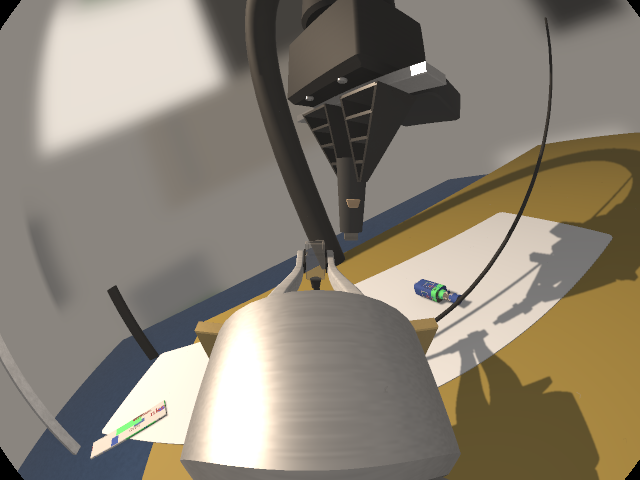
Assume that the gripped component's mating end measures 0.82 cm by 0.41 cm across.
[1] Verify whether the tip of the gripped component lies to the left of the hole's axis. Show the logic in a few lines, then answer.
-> Tip at (350,239), hole at (315,242)
Gap along the axis ≈ 0.8 mm
Pushed straight in, it lands at (350,240)
Its miss has a component of 35.7 px right
Scale that way ≈ 1.65 px/mm
Offset = 35.7 / 1.65 = 21.6 mm
Answer: no
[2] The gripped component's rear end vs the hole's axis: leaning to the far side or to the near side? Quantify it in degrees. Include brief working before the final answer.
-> If it were straight, the gripped component would be seen about 76° from end-on
It's seen about 76° from end-on
Its rear end leans 76 - 76 = 0°
Answer: 0°
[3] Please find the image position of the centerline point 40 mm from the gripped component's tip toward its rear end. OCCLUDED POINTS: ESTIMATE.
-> (351,173)
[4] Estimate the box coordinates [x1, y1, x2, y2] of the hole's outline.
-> [308, 241, 322, 243]
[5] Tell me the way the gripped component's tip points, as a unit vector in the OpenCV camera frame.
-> [0.00, 0.97, 0.24]
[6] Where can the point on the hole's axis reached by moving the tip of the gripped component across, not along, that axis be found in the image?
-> (315,240)
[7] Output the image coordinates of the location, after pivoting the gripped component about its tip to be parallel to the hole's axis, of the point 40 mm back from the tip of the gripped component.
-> (351,173)
